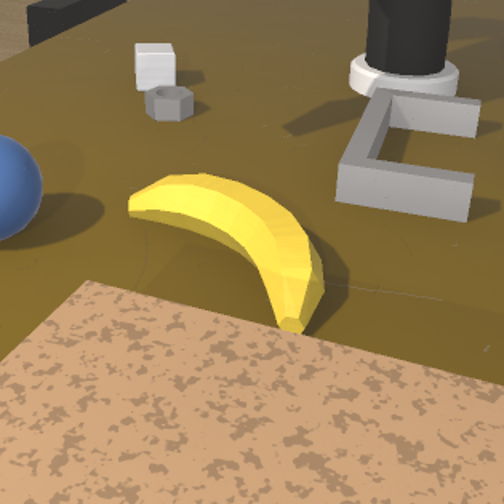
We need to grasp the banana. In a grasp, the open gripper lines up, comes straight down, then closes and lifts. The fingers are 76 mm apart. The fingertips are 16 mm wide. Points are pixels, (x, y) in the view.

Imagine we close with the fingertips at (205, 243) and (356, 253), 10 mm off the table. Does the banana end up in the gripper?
Yes
